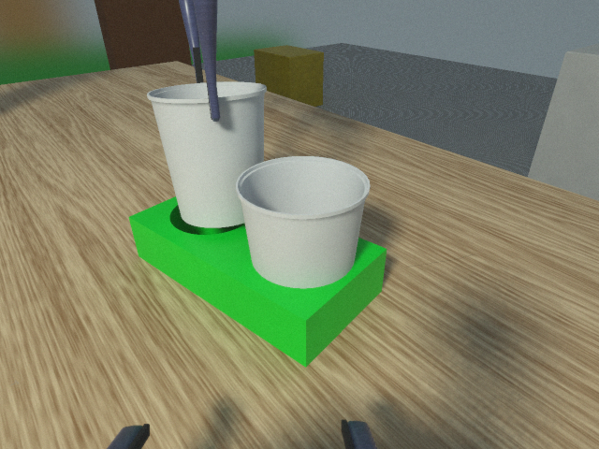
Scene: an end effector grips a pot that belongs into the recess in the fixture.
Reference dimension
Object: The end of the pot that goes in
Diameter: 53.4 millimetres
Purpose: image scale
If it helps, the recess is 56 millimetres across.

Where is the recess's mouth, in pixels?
[213, 212]
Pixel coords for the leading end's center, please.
[222, 209]
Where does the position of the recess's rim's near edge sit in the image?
[215, 234]
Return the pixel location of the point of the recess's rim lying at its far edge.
[211, 193]
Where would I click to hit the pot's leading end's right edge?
[262, 205]
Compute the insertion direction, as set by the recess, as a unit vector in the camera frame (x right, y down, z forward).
[0.01, 0.85, 0.52]
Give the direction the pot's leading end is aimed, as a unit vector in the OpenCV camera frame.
[0.03, 0.90, 0.43]
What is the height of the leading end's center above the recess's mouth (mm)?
3 mm
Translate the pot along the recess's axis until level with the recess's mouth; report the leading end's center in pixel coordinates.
[223, 213]
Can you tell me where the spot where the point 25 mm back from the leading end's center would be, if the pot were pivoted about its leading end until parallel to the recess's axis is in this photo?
[218, 175]
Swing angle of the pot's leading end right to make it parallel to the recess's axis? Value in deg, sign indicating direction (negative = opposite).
0
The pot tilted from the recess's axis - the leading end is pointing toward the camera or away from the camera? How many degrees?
toward, 6°
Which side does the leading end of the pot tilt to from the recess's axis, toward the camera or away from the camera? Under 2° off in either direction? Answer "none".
toward
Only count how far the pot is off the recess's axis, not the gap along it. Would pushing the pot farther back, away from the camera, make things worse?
No
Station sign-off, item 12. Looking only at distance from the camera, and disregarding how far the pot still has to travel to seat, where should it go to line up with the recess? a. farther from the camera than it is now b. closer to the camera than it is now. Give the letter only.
a
